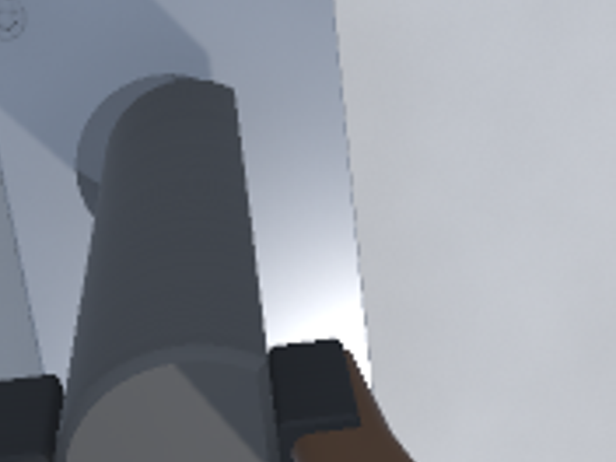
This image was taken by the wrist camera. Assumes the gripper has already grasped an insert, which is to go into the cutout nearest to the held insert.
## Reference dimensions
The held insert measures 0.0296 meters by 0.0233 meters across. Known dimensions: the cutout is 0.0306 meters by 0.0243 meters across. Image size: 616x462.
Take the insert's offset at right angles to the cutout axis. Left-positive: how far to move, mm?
4.2 mm

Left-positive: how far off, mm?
-4.2 mm

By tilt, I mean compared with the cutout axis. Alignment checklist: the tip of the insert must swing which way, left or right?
left

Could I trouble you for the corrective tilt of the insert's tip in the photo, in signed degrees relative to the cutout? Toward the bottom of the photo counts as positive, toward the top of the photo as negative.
+3°
